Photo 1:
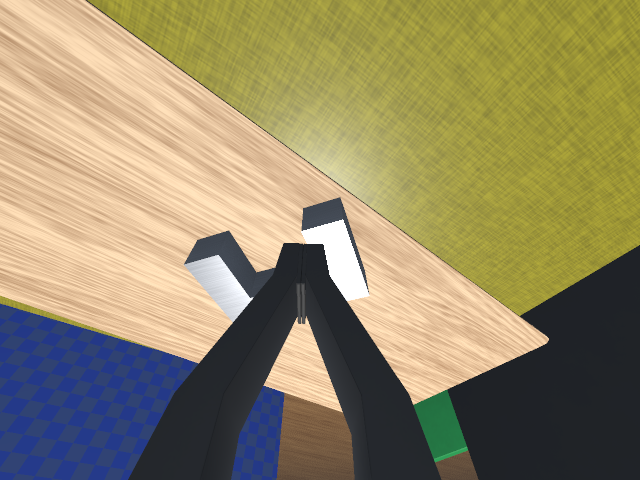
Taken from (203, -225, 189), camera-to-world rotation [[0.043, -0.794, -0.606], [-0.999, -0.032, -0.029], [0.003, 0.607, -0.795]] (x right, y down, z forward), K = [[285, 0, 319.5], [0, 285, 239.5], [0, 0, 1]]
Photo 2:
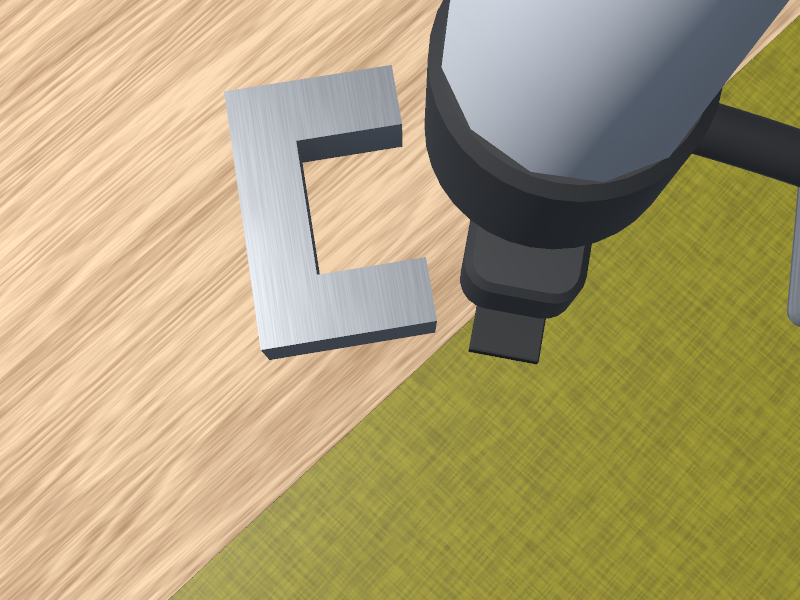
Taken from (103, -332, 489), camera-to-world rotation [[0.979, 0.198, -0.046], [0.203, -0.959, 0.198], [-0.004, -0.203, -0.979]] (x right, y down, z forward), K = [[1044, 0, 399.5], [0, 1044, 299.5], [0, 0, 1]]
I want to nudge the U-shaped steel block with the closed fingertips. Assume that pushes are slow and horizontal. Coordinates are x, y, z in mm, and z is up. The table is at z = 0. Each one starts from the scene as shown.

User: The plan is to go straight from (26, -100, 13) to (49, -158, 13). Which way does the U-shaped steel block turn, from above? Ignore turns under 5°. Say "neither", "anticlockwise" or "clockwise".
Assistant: clockwise

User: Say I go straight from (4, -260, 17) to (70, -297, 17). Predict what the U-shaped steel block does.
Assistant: It slides, and turns counterclockwise by about 15° (seen from above).

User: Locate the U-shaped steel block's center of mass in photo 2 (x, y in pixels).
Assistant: (315, 215)

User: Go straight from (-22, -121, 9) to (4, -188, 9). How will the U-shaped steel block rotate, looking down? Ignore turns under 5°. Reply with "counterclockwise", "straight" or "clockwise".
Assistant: counterclockwise

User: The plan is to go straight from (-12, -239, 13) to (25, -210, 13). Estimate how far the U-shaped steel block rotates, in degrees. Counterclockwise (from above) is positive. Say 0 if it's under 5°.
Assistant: 0

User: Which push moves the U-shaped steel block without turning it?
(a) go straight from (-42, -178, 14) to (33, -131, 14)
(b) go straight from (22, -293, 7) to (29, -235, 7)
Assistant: (b)
